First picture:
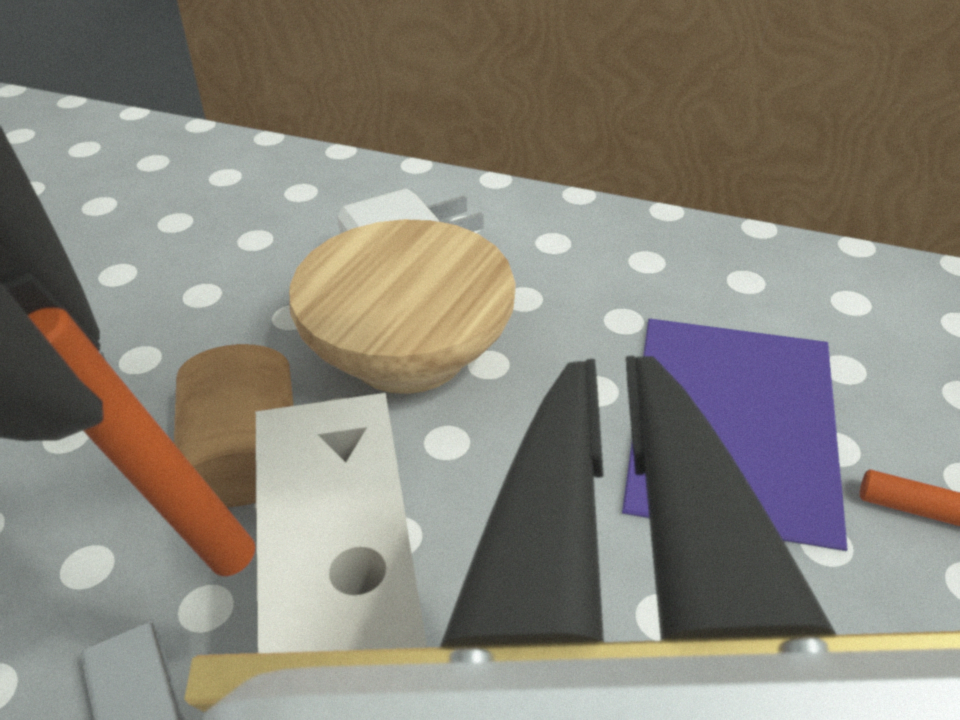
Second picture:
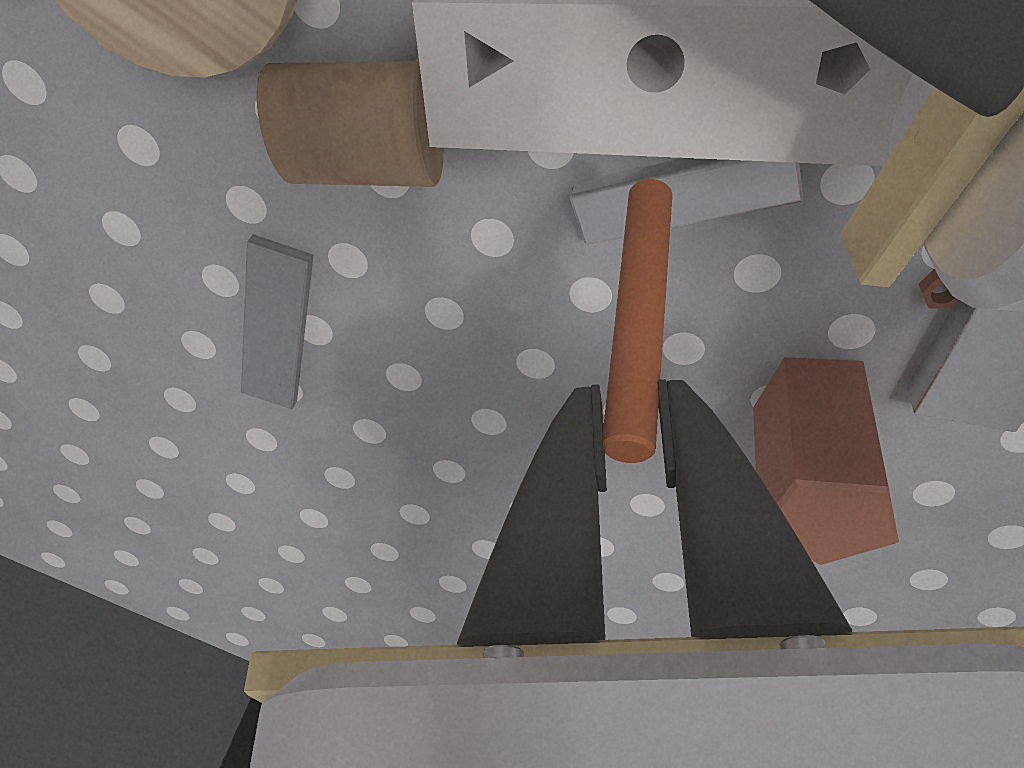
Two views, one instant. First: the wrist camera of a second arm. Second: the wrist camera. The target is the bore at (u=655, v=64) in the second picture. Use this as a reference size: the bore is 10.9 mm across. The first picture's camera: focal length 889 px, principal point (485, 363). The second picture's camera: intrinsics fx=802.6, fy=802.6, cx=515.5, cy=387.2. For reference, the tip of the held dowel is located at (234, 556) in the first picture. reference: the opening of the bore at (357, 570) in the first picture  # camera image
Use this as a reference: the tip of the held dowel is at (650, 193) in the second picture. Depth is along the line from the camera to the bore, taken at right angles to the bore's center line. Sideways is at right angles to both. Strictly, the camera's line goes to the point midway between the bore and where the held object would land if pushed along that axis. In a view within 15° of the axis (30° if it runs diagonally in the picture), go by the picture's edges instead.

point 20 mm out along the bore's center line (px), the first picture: (345, 504)
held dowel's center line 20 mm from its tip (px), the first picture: (178, 493)
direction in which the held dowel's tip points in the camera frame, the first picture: [0.25, 0.67, 0.70]
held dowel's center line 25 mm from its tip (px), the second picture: (642, 290)
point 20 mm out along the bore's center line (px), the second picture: (648, 107)
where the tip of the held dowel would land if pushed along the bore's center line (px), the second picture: (654, 165)
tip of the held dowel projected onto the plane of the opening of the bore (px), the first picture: (247, 594)
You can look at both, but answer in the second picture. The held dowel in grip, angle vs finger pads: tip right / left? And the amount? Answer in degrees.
right, 8°
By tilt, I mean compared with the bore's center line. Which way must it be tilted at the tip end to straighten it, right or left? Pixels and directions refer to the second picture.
right
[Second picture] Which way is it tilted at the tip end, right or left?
left
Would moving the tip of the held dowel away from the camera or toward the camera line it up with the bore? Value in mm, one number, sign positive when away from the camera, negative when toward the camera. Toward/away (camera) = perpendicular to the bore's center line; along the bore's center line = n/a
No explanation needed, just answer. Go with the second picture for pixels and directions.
-20.5
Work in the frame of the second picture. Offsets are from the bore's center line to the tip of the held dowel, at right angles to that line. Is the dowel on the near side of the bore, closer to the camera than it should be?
No
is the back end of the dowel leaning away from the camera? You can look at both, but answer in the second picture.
yes
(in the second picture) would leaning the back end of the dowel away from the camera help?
no
